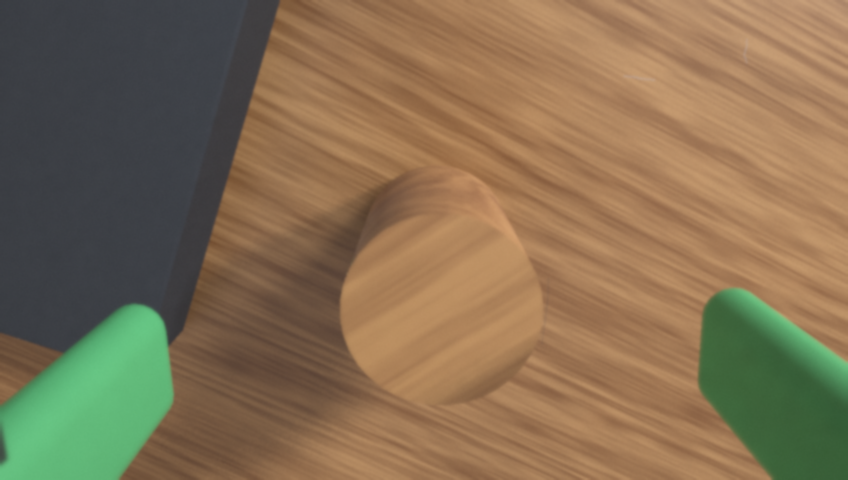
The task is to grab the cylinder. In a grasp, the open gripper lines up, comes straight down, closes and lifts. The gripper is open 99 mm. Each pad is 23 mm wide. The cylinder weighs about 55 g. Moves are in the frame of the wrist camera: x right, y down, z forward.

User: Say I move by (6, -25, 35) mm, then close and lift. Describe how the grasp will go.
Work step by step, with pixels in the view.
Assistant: Open fingertips: (248, 230) and (667, 218)
Their height above the table: 41 mm
Way in: clear.
The fingers overlap it by 25 mm from their tips.
Width at the pads: 39 mm
Once gripped, the pads press on it about 15° from head-on.
Weight: about 55 g
Center of mass: (438, 267), 13 mm horizontally from the middle of where it's gripped
The pads can hold that.
Answer: It's held firmly, and lifts cleanly.

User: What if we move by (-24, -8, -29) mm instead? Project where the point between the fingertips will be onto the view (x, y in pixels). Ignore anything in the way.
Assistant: (273, 330)

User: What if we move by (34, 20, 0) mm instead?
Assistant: (614, 461)
